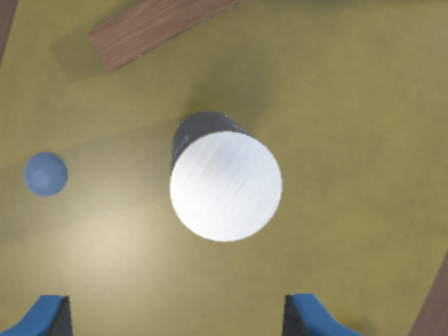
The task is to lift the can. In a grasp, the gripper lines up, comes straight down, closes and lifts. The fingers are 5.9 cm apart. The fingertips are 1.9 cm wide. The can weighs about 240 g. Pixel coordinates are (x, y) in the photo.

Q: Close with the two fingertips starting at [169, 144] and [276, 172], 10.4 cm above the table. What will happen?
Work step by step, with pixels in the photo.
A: Way in: clear.
The fingers overlap it by 3.0 cm from their tips.
Width at the pads: 5.2 cm
Once gripped, the pads press on it head-on.
Weight: about 240 g
Center of mass: [215, 162], 0.9 cm horizontally from the middle of where it's gripped
The pads can hold that.
Answer: It's held firmly, and lifts cleanly.
